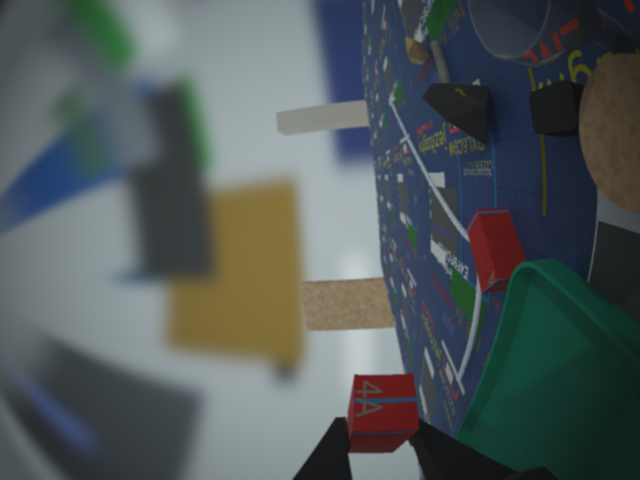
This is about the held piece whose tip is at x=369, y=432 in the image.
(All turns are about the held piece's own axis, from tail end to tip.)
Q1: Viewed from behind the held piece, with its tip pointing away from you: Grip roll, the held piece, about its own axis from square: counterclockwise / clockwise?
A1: clockwise
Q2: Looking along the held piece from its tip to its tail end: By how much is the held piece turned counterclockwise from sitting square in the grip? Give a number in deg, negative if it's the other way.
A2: +5
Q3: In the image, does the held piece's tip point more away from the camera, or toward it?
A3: away
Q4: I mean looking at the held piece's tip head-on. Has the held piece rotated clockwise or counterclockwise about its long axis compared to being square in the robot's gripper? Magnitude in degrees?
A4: 5 deg counterclockwise
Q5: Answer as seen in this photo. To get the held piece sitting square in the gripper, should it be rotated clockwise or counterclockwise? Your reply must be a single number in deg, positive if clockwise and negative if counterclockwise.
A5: -5
